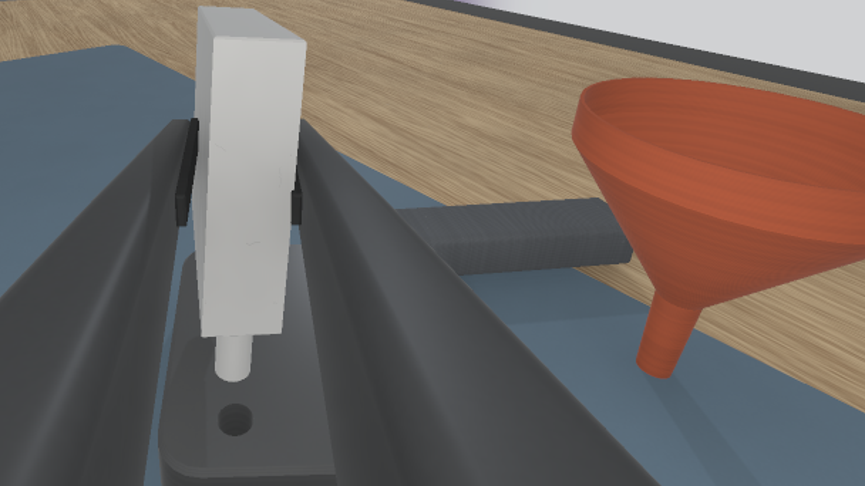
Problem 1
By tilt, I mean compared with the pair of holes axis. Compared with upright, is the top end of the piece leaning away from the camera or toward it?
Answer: away

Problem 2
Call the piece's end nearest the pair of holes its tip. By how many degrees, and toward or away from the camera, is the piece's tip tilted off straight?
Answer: 6.1 degrees, toward the camera.

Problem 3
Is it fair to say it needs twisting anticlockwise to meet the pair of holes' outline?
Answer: No

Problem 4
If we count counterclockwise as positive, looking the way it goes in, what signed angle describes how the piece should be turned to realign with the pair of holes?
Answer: -6.3°

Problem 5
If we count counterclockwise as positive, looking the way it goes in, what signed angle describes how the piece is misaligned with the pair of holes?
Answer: 6.3°

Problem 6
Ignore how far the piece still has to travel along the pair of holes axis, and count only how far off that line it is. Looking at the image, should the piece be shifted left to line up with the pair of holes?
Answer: No

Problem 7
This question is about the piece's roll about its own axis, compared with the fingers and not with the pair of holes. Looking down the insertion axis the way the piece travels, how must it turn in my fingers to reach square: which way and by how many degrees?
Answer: Clockwise, 6.4 degrees

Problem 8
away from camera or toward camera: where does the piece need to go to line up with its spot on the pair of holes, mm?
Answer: away from camera, 1.0 mm

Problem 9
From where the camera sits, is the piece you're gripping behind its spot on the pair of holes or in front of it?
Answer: In front

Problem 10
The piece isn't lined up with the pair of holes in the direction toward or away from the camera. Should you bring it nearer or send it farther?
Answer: Farther

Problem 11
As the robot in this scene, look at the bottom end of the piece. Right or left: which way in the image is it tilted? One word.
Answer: left

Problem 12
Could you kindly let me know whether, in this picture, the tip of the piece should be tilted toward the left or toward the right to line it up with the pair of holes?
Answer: The tip should be tilted toward the right.

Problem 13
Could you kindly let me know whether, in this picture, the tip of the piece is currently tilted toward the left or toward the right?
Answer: The tip is tilted toward the left.
